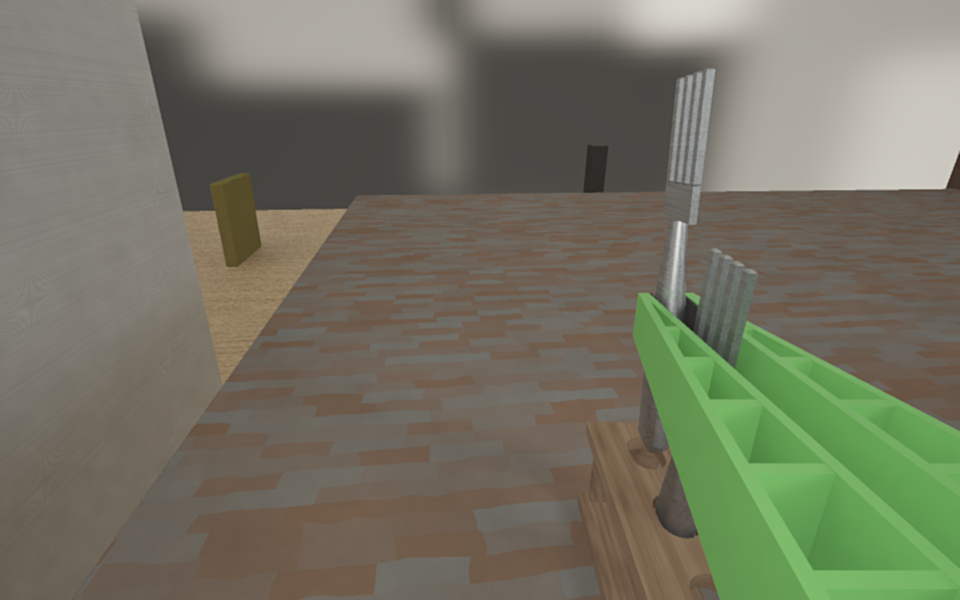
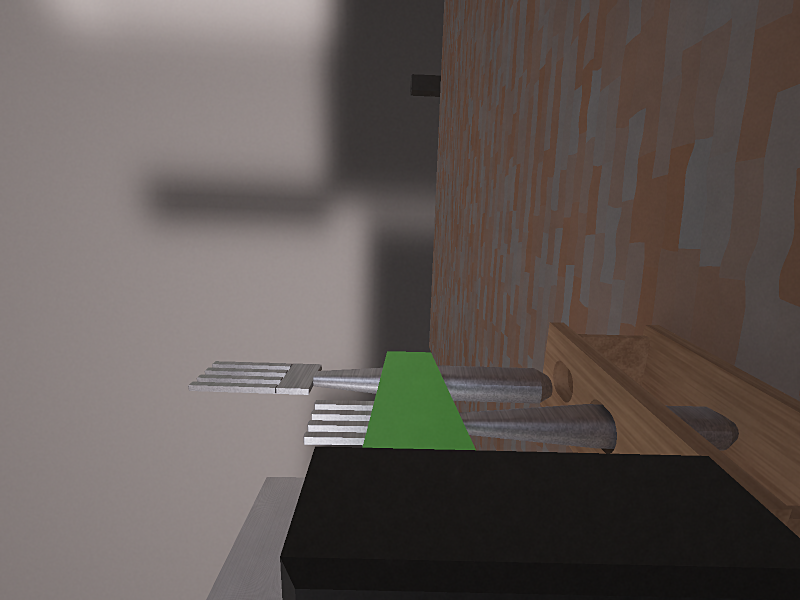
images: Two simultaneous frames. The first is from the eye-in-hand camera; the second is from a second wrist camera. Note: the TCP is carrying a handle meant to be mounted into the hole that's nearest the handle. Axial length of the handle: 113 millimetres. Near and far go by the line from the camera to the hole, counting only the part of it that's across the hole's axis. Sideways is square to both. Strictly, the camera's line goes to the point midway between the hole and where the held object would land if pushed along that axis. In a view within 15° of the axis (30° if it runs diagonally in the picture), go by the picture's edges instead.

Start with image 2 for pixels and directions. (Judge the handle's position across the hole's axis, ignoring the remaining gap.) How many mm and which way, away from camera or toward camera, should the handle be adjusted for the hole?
4 mm away from the camera.
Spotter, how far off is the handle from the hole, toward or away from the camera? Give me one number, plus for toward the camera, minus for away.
+4 mm
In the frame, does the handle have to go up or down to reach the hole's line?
It has to go up in the frame.
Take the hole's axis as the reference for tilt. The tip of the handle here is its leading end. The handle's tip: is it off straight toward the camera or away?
Toward, by 4.5°.
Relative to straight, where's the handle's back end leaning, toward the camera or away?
It's leaning away from the camera.
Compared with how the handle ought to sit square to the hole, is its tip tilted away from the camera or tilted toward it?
Toward it
